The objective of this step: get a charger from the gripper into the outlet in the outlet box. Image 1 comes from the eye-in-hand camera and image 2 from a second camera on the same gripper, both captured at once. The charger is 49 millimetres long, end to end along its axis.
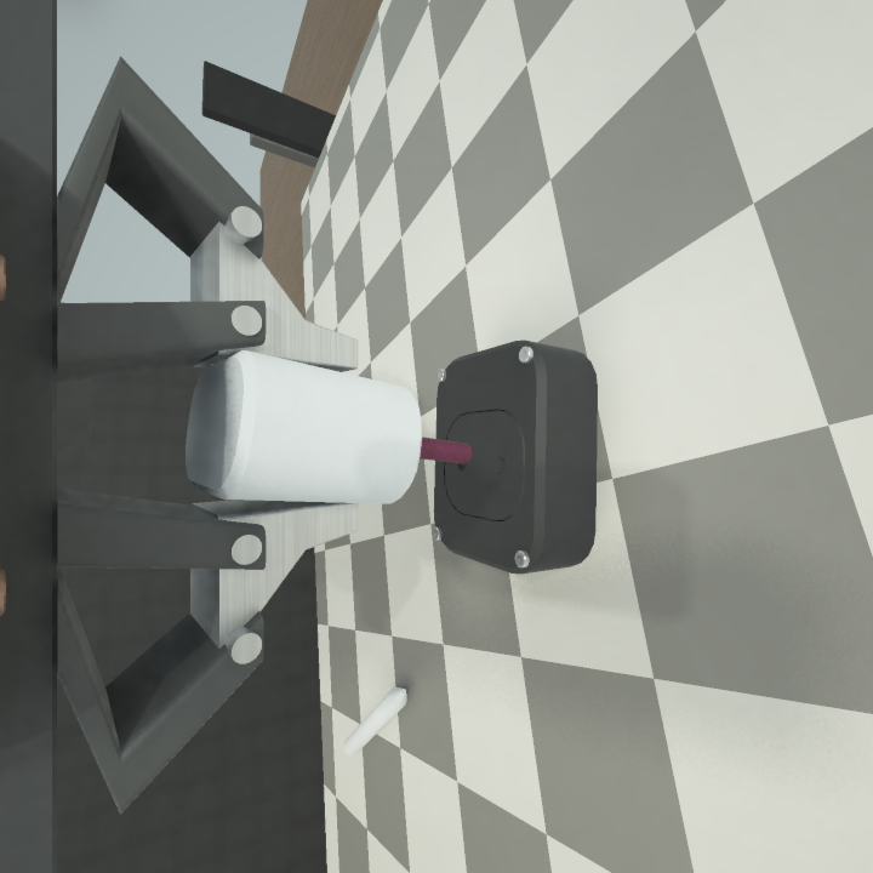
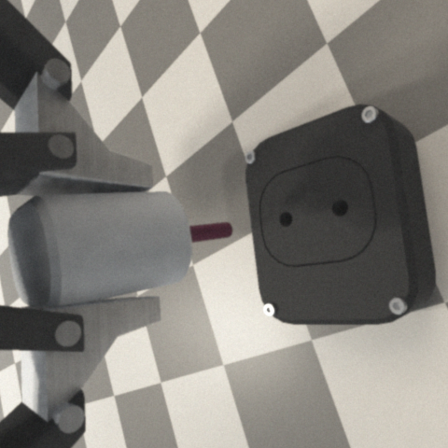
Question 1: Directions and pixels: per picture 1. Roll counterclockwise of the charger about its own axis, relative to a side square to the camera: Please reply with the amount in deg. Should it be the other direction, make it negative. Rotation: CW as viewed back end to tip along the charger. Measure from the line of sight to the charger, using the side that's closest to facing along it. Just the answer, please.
2
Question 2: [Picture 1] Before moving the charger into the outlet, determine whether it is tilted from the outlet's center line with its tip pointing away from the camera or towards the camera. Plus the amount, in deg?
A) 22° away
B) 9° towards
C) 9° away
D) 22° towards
C
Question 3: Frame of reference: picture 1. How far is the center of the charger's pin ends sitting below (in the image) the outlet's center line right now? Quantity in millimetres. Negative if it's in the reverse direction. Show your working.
Tip at (438, 452), outlet at (479, 464)
Gap along the axis ≈ 26.8 mm
Pushed straight in, it lands at (525, 454)
Its miss has a component of 10.5 px up in the image
Scale that way ≈ 3.58 px/mm
Offset = 10.5 / 3.58 = 2.9 mm
So: -2.9
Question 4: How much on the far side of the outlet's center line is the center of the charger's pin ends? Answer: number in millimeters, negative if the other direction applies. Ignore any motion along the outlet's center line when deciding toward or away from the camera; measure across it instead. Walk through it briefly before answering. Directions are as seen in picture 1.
Picture 1: tip at (438, 452), outlet at (479, 464)
Picture 2: tip at (207, 233), outlet at (311, 213)
Let g be the gap along the axis, d the offset away from picture 1's camera, and s the offset downward in picture 1
s ≈ -2.9 mm
In picture 1 it looks 9.6 mm out along the axis: 0.8 g + 0.59 d + 0.01 s = 9.6
In picture 2 it looks 29.2 mm out along the axis: 0.48 g - 0.85 d + 0.23 s = 29.2
Solving: g = 26.8 mm, d = -20.0 mm
So: -20.0
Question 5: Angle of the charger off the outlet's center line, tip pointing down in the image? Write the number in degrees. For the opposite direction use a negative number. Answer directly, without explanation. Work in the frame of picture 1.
4
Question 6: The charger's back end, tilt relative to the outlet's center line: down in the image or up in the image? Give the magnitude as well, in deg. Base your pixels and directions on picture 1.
up, 4°
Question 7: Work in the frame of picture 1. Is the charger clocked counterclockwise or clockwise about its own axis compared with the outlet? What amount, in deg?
clockwise, 1°
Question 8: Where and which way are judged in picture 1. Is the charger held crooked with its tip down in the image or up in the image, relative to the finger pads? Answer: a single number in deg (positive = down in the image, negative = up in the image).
7
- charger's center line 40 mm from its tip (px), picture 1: (265, 430)
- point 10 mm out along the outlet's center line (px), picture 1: (451, 463)
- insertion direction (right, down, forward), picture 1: [0.85, 0.04, 0.53]
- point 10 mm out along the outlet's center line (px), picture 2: (294, 212)
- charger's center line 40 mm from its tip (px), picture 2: (69, 251)
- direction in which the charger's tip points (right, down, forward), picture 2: [0.75, -0.12, 0.65]
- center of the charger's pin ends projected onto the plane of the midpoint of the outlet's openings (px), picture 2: (261, 233)
